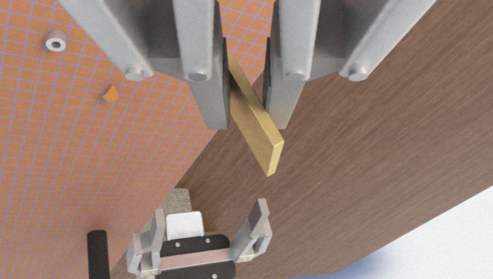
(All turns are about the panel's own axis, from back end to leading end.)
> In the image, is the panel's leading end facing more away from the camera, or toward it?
Away
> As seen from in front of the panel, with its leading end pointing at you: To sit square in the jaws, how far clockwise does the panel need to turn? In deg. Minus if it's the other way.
-28.7
